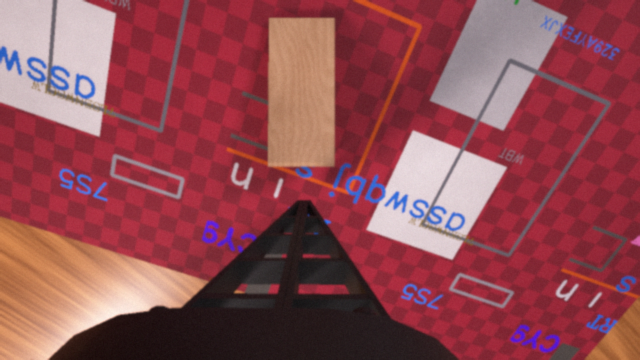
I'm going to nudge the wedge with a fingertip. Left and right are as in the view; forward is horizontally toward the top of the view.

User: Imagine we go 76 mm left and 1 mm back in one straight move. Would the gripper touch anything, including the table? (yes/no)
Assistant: no
